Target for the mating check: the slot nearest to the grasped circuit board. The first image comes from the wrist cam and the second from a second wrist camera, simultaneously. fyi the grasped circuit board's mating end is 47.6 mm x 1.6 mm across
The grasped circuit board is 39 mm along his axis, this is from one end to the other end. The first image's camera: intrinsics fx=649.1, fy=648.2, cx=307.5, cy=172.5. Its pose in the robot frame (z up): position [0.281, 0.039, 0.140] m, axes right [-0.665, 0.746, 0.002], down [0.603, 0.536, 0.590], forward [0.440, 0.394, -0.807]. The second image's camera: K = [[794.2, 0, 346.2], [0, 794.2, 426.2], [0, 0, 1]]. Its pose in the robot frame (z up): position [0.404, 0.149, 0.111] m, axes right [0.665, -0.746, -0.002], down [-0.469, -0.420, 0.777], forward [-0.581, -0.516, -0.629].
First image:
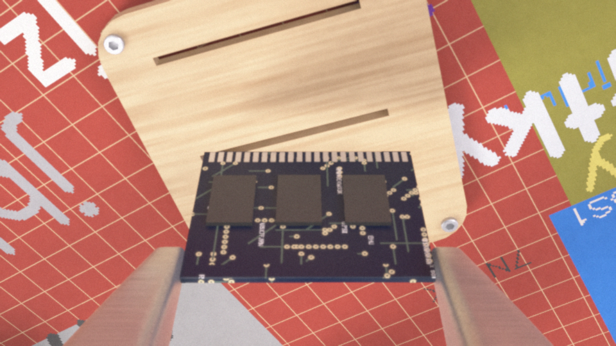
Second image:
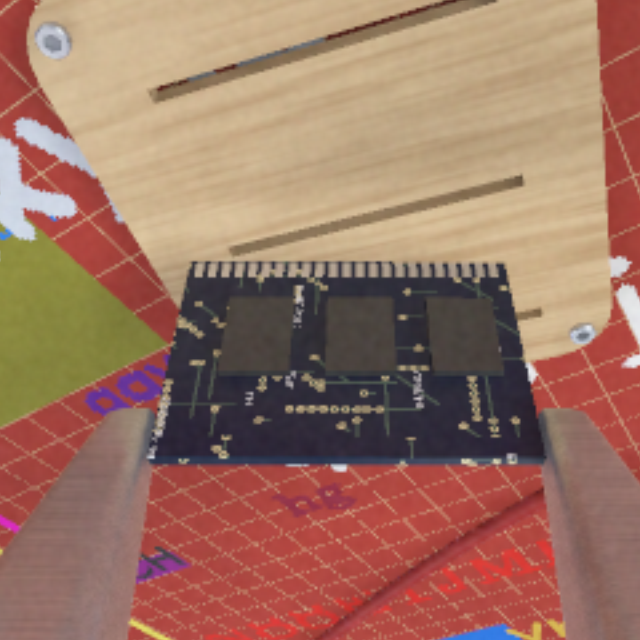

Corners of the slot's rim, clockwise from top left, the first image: (199, 155), (387, 108), (389, 115), (202, 162)
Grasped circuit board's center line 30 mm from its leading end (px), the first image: (307, 246)
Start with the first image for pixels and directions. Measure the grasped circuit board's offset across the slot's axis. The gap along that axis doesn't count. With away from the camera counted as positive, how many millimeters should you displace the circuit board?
2 mm
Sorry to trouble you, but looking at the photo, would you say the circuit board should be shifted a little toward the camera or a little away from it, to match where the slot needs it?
away
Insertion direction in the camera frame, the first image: [0.00, -0.59, 0.81]
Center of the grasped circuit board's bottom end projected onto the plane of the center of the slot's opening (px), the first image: (307, 131)
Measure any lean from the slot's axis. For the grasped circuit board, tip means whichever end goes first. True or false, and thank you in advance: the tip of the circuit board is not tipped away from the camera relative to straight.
True
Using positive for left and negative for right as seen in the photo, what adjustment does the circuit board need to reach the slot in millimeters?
+4 mm
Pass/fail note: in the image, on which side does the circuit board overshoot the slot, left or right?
Right
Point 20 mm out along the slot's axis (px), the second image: (373, 303)
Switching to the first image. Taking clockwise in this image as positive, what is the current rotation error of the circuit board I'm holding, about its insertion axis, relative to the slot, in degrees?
+17°
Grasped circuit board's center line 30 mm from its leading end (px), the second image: (346, 408)
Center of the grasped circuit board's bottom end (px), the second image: (347, 265)
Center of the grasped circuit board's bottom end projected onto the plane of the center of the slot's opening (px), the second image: (347, 225)
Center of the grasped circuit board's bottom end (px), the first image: (307, 153)
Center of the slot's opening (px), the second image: (370, 217)
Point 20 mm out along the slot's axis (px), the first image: (290, 185)
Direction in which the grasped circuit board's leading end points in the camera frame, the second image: [0.00, -0.74, 0.67]
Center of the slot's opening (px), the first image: (292, 136)
